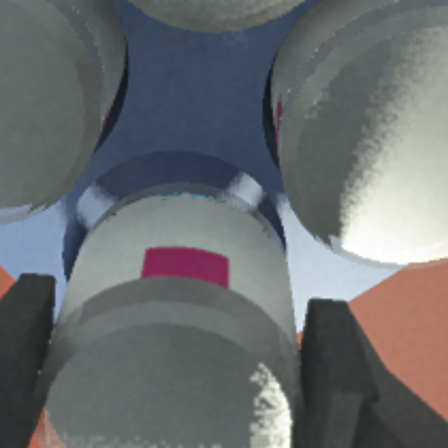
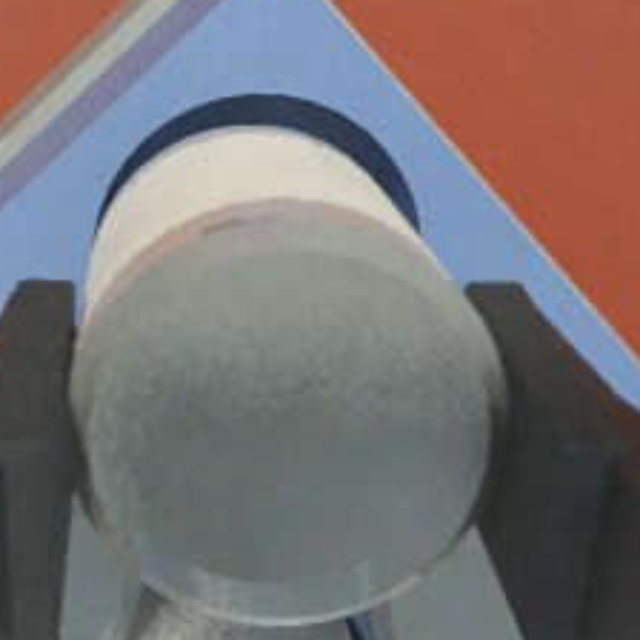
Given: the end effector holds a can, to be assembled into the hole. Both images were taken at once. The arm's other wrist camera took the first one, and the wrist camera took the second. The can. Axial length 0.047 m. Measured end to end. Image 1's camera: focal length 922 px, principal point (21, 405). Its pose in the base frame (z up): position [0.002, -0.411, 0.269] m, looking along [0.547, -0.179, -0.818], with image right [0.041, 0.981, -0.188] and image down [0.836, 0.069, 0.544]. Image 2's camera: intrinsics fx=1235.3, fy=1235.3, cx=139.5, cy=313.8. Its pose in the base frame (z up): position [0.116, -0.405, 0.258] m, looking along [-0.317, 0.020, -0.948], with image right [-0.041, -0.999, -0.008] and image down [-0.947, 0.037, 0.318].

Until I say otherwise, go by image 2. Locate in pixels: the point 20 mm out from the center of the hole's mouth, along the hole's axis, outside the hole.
(271, 309)
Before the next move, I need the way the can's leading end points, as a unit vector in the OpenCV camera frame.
[0.01, -0.32, 0.95]
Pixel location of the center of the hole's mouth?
(256, 258)
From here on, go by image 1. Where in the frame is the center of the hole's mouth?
(171, 259)
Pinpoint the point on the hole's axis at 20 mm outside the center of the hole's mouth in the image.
(165, 309)
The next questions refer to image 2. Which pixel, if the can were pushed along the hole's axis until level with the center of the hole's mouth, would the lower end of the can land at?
(241, 258)
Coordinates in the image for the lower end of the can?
(246, 278)
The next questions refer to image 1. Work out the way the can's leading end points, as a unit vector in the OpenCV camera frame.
[0.19, -0.55, 0.82]
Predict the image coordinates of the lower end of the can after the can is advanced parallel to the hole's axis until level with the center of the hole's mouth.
(182, 260)
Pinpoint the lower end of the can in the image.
(180, 279)
